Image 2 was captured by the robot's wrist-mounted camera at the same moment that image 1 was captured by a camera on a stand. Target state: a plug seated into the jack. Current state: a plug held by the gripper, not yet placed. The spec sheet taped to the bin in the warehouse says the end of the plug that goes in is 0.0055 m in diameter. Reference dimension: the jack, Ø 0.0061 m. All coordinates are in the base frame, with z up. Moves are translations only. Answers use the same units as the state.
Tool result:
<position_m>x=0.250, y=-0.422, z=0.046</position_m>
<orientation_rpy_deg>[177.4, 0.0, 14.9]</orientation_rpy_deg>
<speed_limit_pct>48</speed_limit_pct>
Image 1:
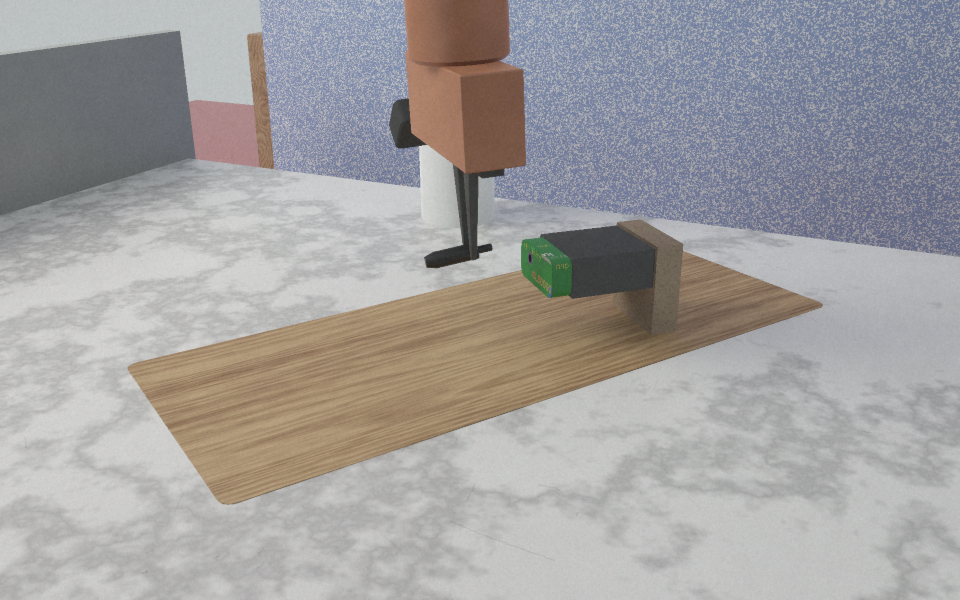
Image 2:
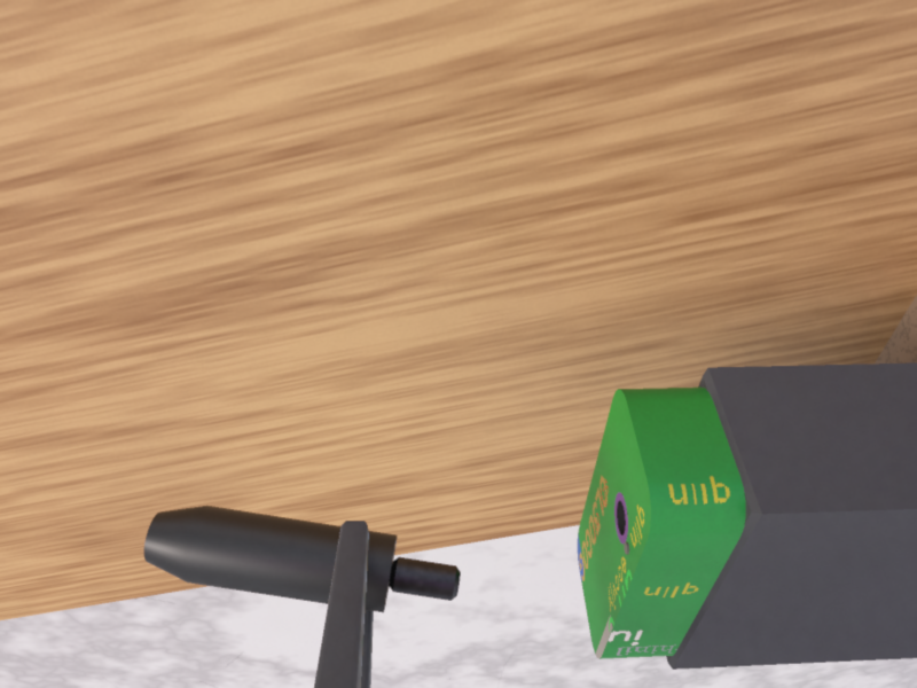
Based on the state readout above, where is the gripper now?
x=0.250, y=-0.422, z=0.046
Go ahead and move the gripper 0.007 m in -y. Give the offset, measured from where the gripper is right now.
x=0.000, y=-0.007, z=0.000
